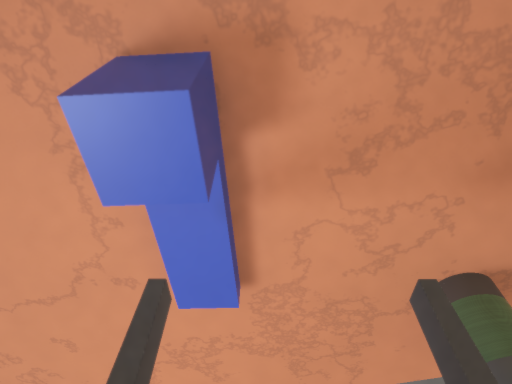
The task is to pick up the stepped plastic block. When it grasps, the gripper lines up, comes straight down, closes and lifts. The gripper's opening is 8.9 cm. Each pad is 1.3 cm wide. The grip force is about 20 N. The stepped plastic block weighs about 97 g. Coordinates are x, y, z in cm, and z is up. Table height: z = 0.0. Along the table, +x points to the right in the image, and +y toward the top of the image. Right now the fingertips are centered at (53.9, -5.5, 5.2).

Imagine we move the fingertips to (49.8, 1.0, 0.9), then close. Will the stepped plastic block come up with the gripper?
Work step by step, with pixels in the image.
Open fingertips: (55, 74) and (304, 71)
Their height above the table: 0.9 cm
Way in: clear.
The fingers overlap it by 3.4 cm from their tips.
Width at the pads: 3.5 cm
Once gripped, the pads press on it head-on.
Weight: about 97 g
Center of mass: (180, 188), 4.8 cm horizontally from the middle of where it's gripped
The pads can hold that.
Answer: Yes

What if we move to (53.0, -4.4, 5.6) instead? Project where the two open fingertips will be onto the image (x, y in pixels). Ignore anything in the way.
(134, 279) and (400, 279)

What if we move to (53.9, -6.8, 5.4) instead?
(173, 314) and (405, 315)

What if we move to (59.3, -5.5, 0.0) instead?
(302, 204) and (484, 204)
